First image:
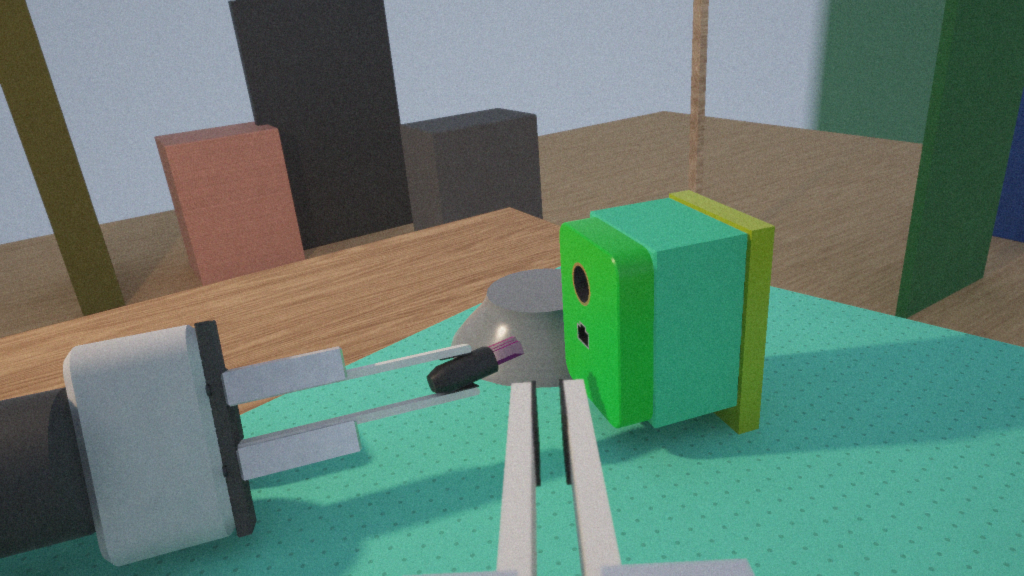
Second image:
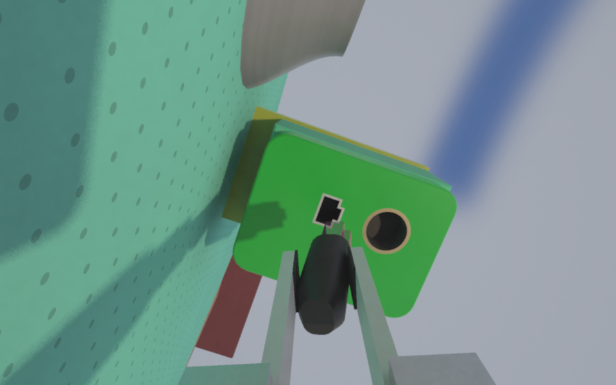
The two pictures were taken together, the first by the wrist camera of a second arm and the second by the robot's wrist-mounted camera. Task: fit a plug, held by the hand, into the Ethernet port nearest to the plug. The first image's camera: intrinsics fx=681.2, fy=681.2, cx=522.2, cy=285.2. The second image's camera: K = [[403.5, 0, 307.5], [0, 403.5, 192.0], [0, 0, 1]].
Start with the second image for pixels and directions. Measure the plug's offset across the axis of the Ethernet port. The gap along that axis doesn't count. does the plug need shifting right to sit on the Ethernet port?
no
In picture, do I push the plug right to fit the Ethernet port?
No
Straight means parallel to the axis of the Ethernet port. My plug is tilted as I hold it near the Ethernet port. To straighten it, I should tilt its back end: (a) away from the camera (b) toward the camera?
b
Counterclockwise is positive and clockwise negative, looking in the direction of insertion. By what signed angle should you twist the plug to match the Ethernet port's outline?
-23°
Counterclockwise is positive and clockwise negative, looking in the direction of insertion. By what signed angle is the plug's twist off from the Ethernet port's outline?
+23°
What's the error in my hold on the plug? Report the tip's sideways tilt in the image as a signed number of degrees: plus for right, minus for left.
10°
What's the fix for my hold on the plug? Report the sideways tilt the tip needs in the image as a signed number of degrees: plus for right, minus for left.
-10°
